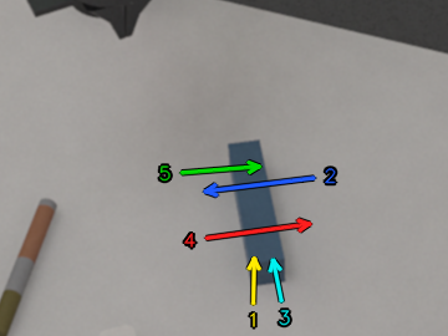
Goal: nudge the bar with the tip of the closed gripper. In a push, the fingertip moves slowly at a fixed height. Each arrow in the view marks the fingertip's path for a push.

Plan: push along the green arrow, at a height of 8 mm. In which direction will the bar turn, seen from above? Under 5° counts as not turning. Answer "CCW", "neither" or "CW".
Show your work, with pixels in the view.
The push goes from (182, 172) to (258, 166).
In the view, it goes mostly right.
The center of mass is at (255, 210). Projected to the push's height, it's at (255, 215).
The push's line passes above the center of mass.
Pushing right, above the center of mass, turns it clockwise.
Answer: CW
